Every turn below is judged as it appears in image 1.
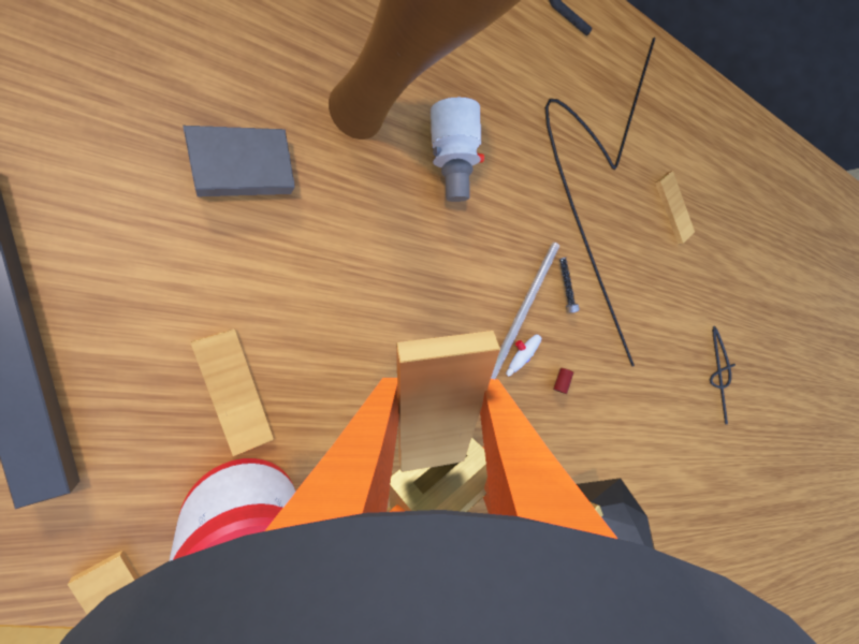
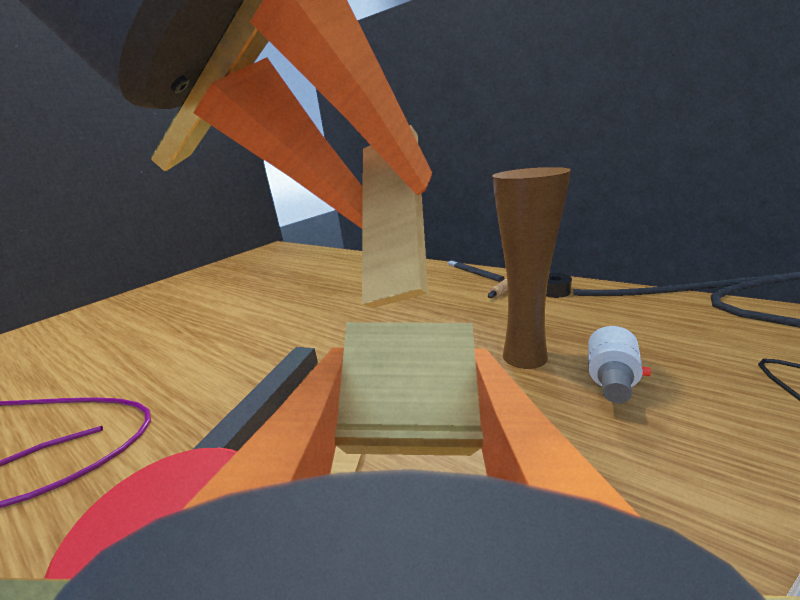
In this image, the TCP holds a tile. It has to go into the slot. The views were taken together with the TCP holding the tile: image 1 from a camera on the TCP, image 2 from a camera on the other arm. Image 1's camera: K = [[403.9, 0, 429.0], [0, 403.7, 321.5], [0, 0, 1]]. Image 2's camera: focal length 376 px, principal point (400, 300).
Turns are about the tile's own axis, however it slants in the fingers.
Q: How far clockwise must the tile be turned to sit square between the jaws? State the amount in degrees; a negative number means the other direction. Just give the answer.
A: 12
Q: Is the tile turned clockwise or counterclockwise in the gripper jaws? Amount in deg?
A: 12° counterclockwise
